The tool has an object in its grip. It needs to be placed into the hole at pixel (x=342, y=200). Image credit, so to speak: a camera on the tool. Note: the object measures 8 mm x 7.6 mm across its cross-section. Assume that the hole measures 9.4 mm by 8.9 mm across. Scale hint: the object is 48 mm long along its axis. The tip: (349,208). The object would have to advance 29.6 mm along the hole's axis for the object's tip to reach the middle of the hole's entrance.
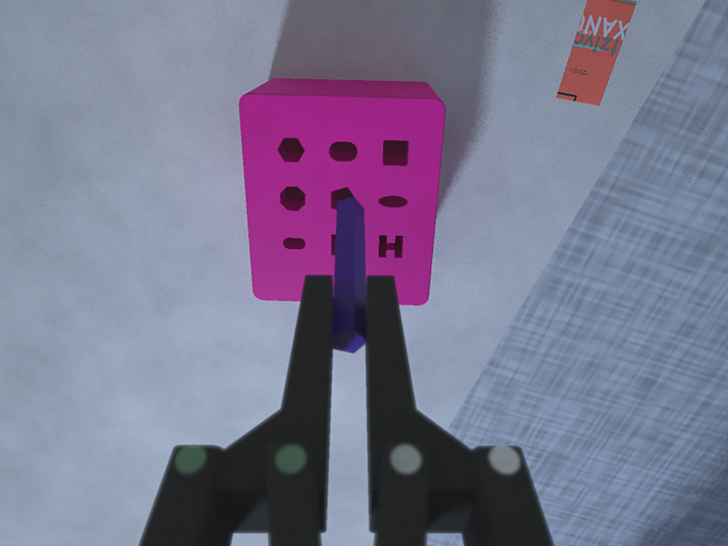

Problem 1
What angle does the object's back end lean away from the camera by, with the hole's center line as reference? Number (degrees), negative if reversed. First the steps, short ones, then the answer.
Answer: If it were straight, the object would be seen about 19° from end-on
It's seen about 36° from end-on
Its back end leans 36 - 19 = 17° away from the camera, so its tip points towards the camera
Final answer: 17

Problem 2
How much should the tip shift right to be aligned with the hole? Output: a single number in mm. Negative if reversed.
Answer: -2.4

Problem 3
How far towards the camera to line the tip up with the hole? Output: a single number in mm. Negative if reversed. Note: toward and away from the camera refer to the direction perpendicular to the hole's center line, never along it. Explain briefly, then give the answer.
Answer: Tip at (349,208), hole at (342,200)
Gap along the axis ≈ 29.6 mm
Pushed straight in, it lands at (353,179)
Its miss has a component of 22.5 px towards the camera
Scale that way ≈ 2.9 px/mm
Offset = 22.5 / 2.9 = 7.8 mm
Final answer: -7.8

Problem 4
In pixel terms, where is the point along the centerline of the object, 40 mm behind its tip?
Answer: (348,314)

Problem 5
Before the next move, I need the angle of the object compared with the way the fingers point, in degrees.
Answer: 0 degrees

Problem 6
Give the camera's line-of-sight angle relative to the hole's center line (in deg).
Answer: 18 degrees

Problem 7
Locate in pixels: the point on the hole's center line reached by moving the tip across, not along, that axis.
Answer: (336,232)

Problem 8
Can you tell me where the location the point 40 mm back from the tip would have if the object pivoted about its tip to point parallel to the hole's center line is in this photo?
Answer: (340,269)
